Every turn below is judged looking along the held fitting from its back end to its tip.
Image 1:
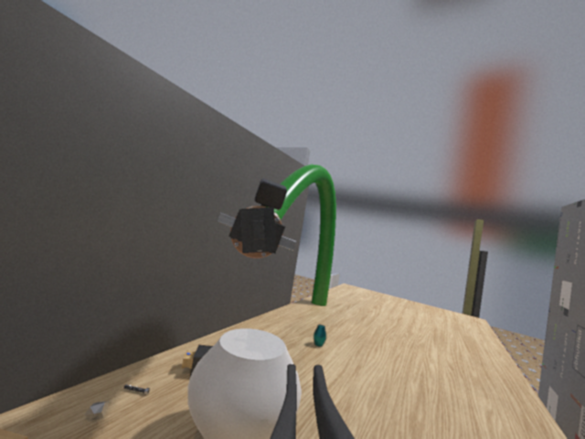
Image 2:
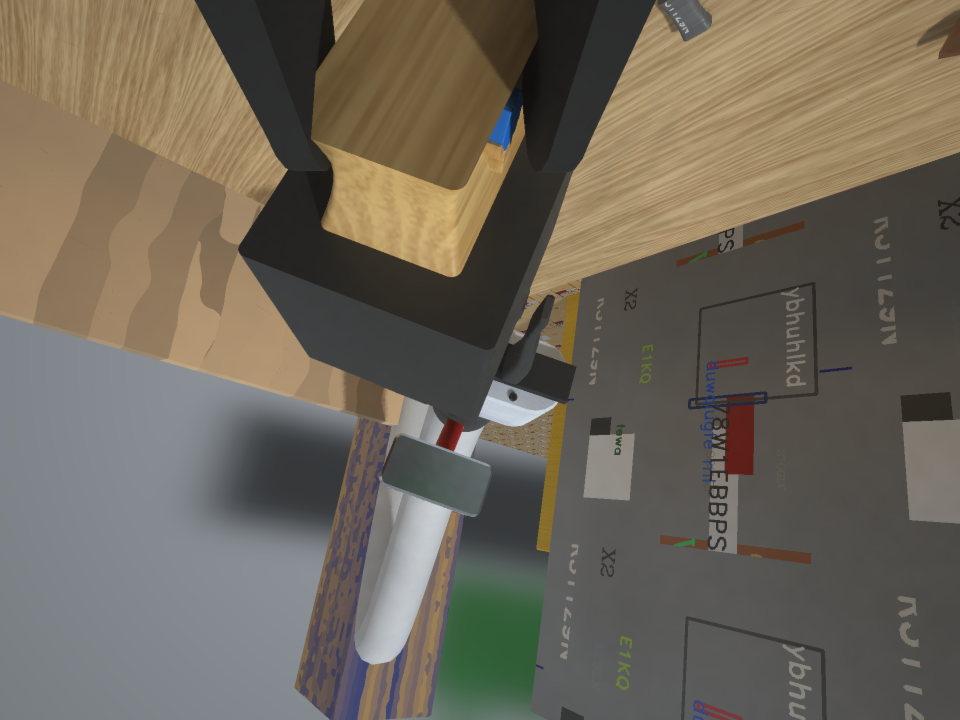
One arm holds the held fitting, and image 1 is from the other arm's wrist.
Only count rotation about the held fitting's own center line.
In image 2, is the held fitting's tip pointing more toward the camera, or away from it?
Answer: Away

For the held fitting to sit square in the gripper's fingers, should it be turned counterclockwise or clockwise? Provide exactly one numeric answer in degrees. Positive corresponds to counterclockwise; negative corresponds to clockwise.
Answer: +24
